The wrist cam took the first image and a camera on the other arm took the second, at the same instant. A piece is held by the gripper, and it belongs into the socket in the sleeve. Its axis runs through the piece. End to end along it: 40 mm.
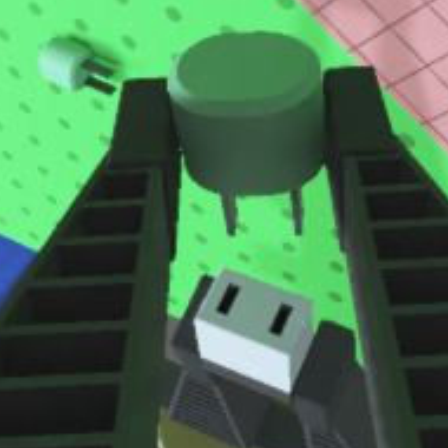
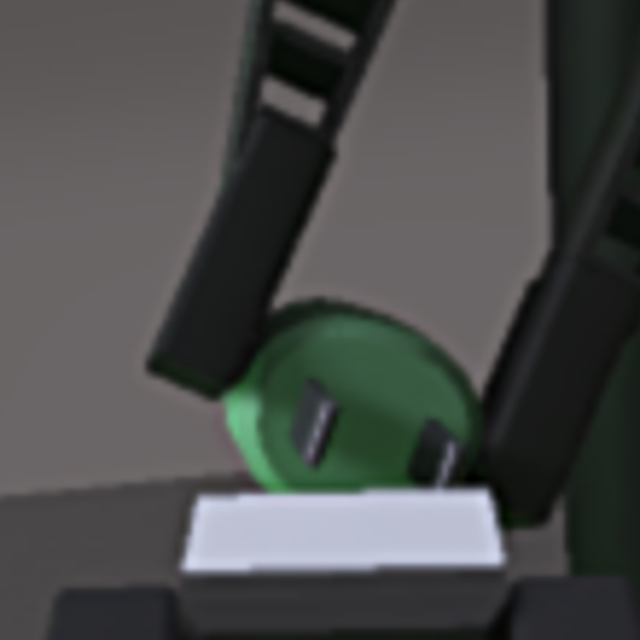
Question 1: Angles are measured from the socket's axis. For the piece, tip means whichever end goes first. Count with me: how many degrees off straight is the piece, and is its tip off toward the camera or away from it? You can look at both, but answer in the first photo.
8 degrees, toward the camera.
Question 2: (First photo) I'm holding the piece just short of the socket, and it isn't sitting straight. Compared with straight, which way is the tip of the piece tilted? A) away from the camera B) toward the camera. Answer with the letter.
B
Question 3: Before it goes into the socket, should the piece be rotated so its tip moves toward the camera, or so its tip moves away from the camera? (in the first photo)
It should be rotated so its tip moves away from the camera.
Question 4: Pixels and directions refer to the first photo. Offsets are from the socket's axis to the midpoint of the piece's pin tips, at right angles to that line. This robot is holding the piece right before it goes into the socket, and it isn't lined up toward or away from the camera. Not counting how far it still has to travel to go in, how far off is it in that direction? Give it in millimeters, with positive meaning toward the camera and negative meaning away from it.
+2 mm
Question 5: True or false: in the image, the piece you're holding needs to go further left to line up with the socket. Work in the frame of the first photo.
True
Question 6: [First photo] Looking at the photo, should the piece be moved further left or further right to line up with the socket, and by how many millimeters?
Further left, 4 mm
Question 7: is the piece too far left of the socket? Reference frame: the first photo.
no
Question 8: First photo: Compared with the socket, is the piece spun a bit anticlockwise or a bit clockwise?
anticlockwise
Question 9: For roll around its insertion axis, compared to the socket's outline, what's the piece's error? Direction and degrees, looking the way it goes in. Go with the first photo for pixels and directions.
Counterclockwise 20°
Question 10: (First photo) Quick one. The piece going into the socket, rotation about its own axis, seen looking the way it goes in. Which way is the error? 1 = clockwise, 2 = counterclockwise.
2
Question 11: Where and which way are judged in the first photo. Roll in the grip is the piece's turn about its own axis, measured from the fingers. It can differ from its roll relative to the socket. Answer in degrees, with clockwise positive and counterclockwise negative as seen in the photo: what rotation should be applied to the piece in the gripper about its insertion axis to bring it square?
-6°
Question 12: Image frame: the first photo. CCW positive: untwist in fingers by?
+6°
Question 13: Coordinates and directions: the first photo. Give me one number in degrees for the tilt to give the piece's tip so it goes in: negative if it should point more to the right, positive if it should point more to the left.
+4°
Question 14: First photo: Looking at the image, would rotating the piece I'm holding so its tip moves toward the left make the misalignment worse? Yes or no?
No
